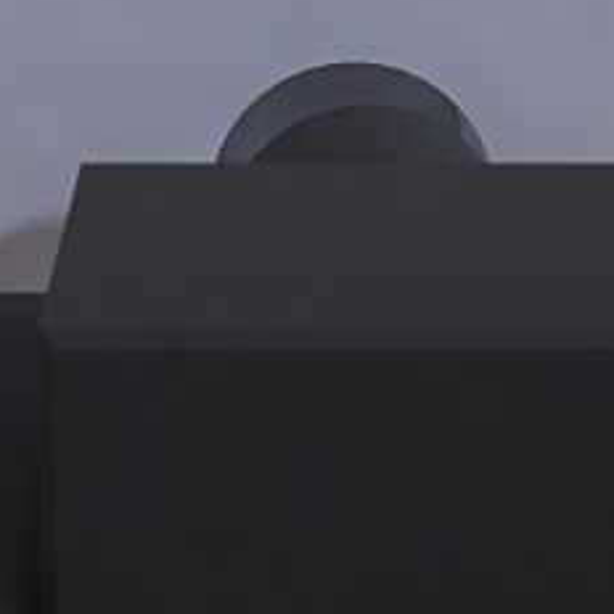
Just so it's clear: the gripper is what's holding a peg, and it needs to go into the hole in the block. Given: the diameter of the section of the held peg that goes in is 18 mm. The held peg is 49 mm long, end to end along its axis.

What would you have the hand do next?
It's lined up and straight, so push it straight in.
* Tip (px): (365, 245)
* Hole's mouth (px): (351, 200)
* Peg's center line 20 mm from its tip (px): (405, 383)
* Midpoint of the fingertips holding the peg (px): (410, 416)
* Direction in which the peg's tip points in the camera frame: [0.00, -0.17, 0.98]
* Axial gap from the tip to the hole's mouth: 8.0 mm
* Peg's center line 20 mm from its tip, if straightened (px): (406, 382)
